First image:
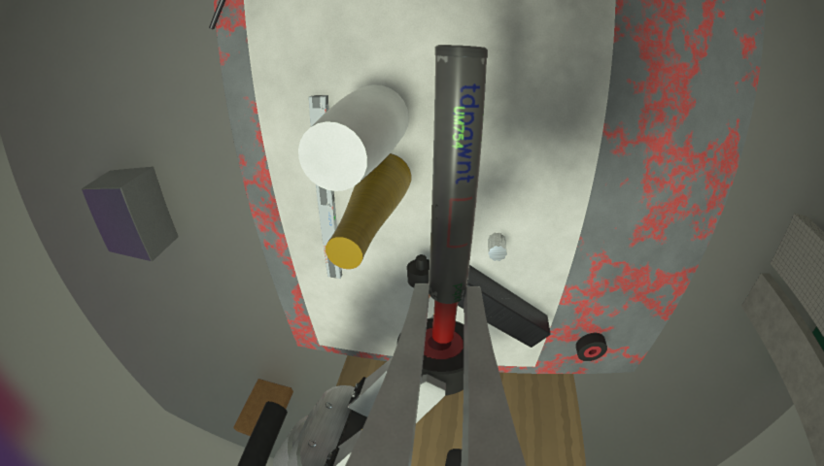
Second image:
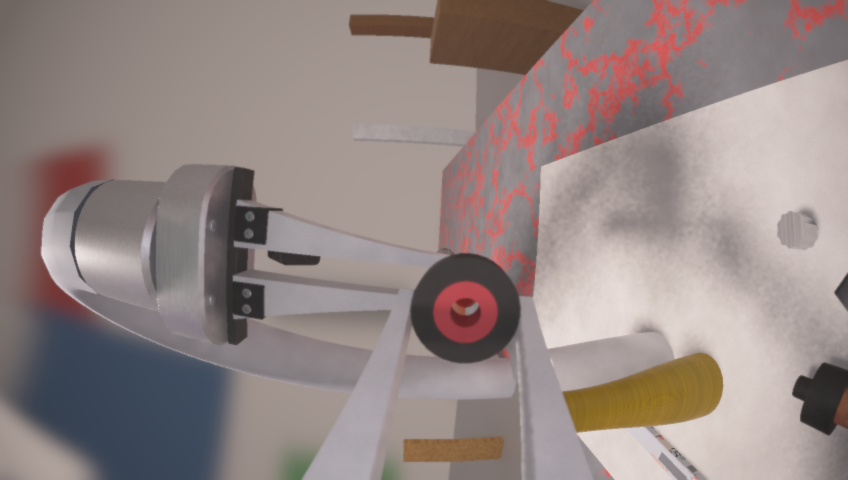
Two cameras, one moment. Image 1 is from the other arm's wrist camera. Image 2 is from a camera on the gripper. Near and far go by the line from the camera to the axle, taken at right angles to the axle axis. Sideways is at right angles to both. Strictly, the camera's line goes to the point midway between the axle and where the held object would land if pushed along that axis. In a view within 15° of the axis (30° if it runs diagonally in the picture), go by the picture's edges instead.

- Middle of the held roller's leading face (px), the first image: (439, 342)
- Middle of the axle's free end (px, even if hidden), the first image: (442, 338)
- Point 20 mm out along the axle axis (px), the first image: (440, 364)
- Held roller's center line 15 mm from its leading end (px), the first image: (437, 364)
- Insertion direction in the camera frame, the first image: [0.00, -0.86, -0.51]
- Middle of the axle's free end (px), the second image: (466, 297)
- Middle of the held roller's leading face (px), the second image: (465, 301)
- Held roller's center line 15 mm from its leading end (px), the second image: (465, 312)
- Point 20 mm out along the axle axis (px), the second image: (474, 311)
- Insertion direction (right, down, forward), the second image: [-0.01, -0.08, 1.00]
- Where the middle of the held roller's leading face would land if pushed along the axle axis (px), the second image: (464, 300)
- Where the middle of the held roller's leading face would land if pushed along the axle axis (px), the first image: (439, 338)

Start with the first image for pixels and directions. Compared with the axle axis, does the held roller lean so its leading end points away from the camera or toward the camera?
Away

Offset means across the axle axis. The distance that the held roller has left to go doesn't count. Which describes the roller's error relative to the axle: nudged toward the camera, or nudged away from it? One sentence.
It's nudged toward the camera.

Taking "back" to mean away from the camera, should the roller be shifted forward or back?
back

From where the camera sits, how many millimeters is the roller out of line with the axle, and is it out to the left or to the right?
1 mm, to the left

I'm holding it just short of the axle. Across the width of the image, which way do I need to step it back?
To the right.

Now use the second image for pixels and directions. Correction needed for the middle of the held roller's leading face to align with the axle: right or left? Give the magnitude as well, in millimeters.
Right, 1 mm

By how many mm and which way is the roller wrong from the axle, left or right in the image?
1 mm left

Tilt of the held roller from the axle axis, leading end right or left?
Right

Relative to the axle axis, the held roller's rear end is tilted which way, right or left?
Left
